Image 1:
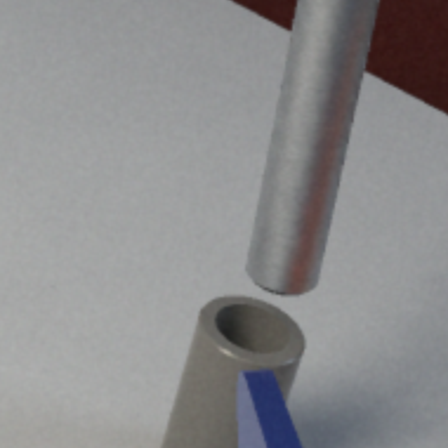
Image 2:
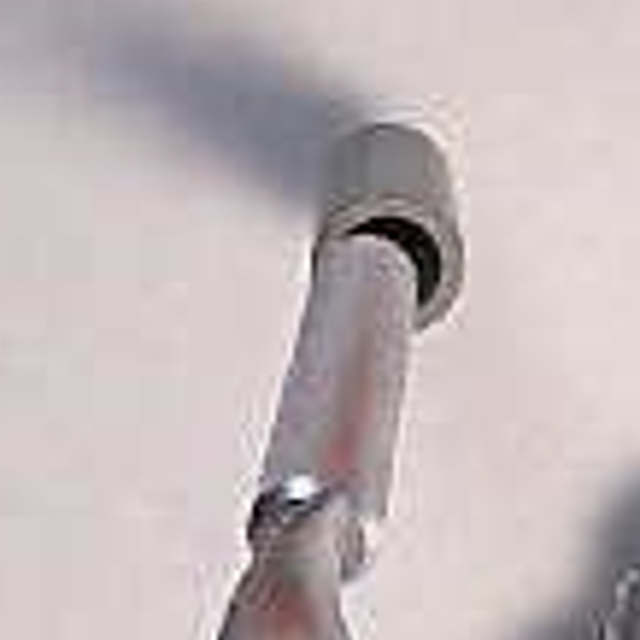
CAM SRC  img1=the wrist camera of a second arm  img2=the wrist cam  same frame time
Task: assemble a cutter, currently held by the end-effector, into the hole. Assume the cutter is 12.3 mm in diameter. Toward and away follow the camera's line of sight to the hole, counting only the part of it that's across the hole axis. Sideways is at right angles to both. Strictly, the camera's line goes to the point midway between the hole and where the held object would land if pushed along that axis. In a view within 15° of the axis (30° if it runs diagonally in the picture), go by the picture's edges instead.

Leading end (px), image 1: [280, 281]
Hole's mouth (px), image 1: [252, 328]
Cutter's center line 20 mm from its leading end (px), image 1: [301, 176]
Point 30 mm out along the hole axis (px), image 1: [297, 184]
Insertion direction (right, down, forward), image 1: [-0.15, 0.87, 0.47]
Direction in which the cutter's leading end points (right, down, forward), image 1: [-0.10, 0.93, 0.36]
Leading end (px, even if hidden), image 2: [365, 279]
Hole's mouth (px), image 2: [387, 266]
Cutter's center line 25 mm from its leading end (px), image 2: [345, 379]
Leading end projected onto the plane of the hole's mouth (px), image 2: [366, 254]
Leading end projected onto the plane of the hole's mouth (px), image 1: [266, 324]

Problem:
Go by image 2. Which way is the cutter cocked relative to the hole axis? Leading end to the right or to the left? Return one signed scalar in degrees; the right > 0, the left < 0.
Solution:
4.7

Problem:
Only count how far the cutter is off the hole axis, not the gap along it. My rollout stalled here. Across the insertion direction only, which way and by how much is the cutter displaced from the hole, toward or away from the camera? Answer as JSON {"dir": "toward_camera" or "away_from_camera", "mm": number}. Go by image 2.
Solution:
{"dir": "toward_camera", "mm": 1.6}

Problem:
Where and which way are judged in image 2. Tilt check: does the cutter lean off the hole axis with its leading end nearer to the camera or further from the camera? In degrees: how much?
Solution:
6.0 degrees nearer

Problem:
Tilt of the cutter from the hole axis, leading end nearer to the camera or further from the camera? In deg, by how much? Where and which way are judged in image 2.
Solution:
6.0 degrees nearer

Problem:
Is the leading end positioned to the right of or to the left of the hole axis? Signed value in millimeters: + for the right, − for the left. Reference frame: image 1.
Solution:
2.1

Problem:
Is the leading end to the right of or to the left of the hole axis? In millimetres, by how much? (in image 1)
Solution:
2.1 mm right
